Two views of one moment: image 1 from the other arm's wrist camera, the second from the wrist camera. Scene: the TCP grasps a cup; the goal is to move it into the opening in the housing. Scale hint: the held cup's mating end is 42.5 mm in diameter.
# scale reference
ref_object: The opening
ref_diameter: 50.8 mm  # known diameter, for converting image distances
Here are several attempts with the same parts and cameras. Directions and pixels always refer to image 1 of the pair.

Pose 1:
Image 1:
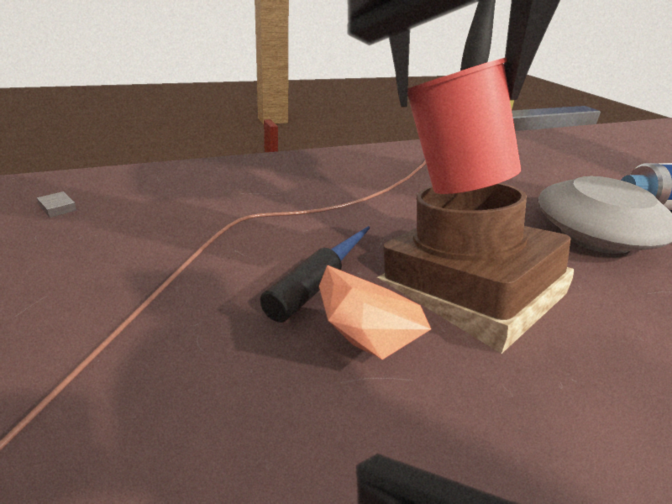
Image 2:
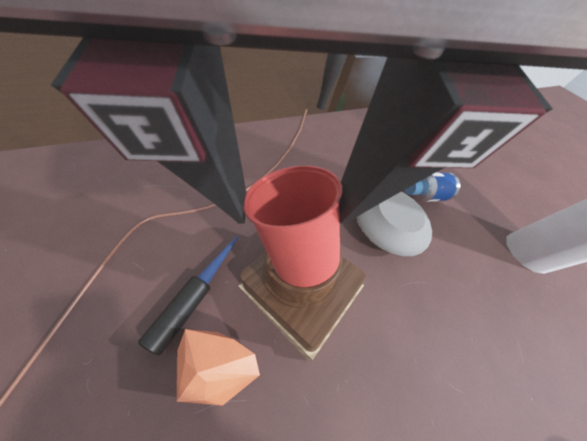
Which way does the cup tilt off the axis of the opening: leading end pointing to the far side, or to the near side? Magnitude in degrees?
4° to the near side
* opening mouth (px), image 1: (469, 194)
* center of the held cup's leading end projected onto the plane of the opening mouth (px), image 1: (475, 199)

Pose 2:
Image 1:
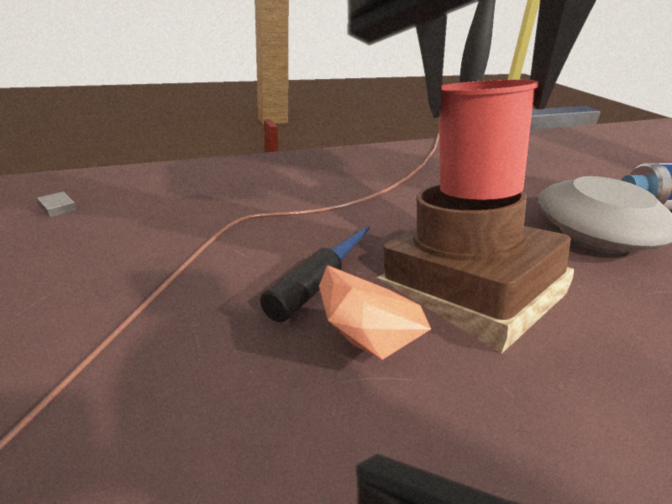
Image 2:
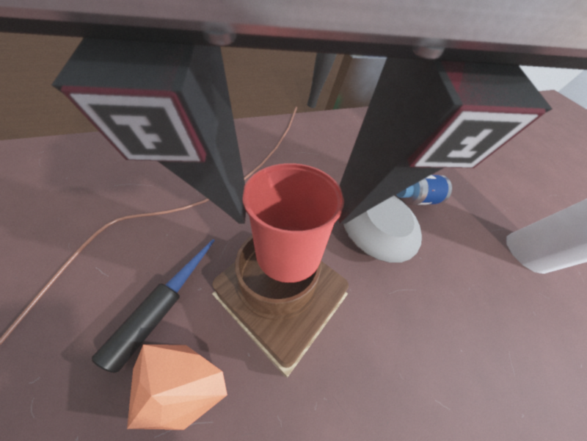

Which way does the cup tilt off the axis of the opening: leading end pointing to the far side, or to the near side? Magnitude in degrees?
0°
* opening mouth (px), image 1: (469, 194)
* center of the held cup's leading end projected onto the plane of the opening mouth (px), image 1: (480, 191)

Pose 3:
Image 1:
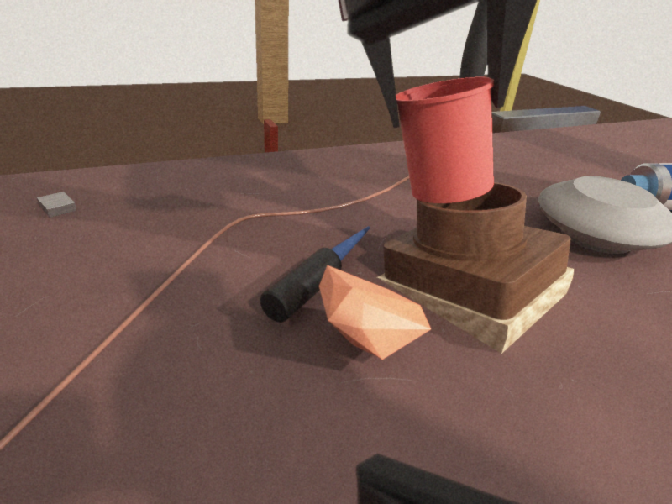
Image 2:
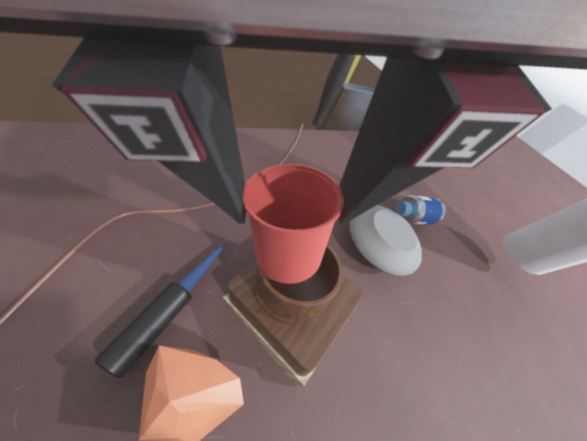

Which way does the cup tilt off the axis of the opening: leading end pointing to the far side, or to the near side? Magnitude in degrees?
4° to the far side
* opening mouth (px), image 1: (469, 194)
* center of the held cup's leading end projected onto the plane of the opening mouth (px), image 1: (451, 192)

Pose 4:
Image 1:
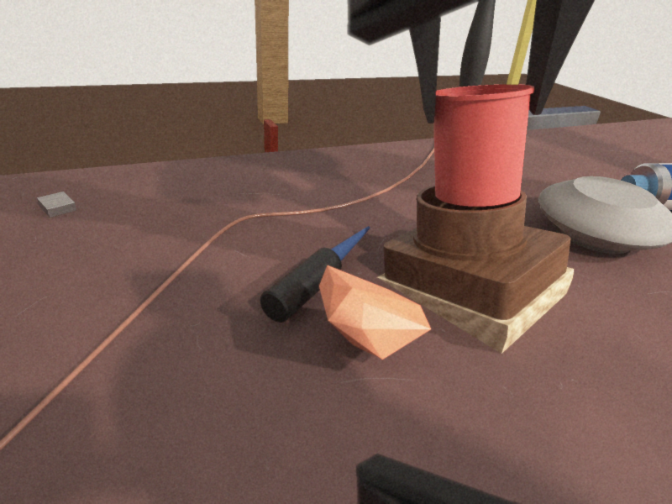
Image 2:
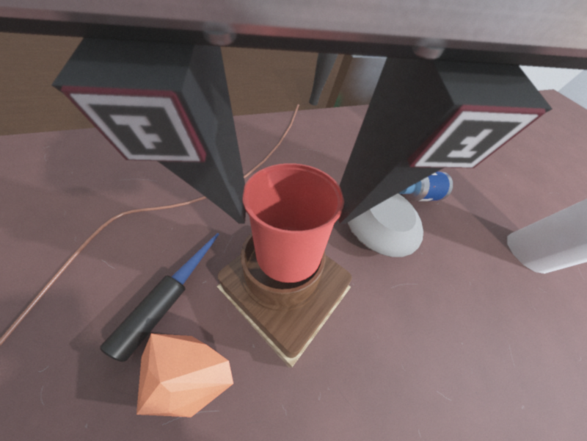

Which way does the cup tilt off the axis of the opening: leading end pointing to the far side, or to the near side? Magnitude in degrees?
0°
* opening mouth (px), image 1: (469, 194)
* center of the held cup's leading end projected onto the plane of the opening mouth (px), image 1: (476, 194)

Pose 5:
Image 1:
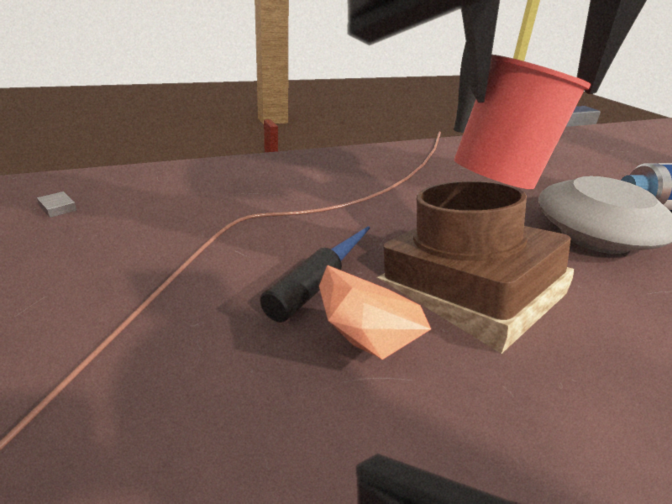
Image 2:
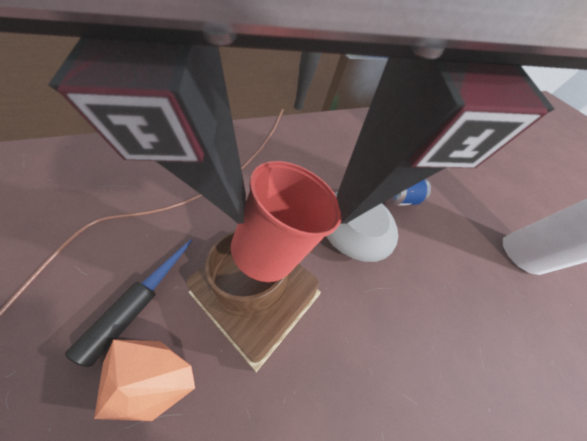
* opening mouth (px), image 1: (469, 194)
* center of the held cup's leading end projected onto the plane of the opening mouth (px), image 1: (492, 193)
